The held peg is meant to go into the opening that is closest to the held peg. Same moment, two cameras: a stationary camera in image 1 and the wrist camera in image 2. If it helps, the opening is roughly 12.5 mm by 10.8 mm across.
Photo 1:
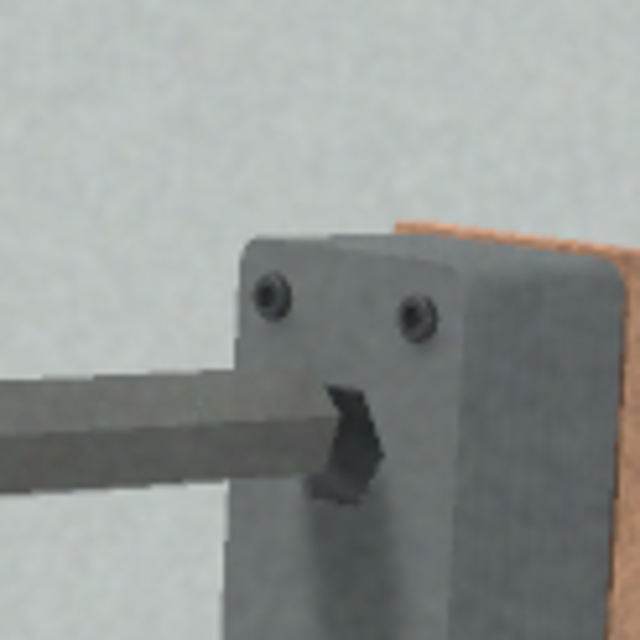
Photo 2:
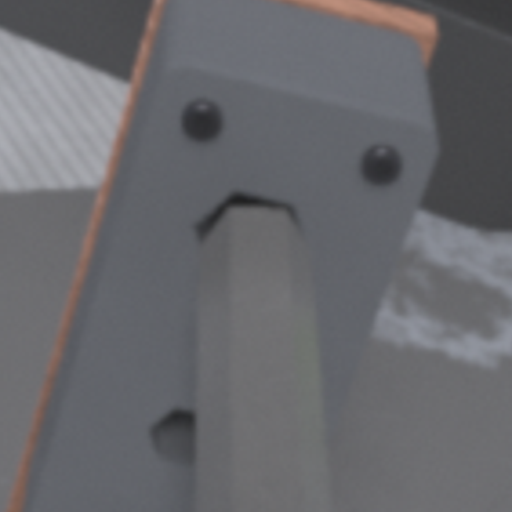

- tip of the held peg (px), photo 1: (296, 422)
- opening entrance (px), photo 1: (334, 447)
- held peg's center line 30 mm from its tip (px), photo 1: (62, 436)
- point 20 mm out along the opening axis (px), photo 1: (180, 457)
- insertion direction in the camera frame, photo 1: [0.74, -0.02, 0.67]
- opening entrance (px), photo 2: (249, 243)
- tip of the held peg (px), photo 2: (255, 248)
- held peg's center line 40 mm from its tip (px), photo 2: (262, 499)
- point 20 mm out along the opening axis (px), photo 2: (249, 352)
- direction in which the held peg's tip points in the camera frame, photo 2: [-0.02, -0.43, 0.90]
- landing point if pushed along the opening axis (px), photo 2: (255, 223)
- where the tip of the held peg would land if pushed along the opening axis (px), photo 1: (335, 419)
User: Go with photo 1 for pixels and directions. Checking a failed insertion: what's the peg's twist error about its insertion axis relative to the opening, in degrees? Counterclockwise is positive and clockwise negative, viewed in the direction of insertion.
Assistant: 13°
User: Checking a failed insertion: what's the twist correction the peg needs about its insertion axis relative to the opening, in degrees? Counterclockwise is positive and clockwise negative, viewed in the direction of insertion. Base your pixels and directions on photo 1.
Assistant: -13°
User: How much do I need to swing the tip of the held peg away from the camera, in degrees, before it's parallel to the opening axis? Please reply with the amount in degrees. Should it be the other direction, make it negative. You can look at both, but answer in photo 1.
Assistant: -1
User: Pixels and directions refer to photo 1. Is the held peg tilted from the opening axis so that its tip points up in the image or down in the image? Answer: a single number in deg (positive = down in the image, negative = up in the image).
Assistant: 0
